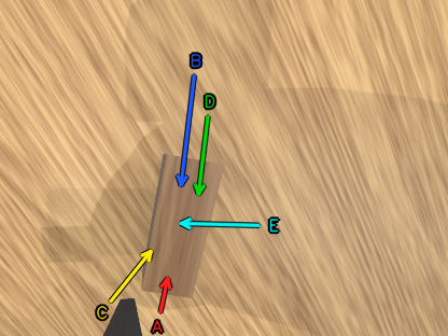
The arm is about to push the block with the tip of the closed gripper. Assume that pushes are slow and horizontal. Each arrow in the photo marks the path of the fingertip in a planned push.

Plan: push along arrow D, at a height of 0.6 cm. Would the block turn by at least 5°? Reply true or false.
true
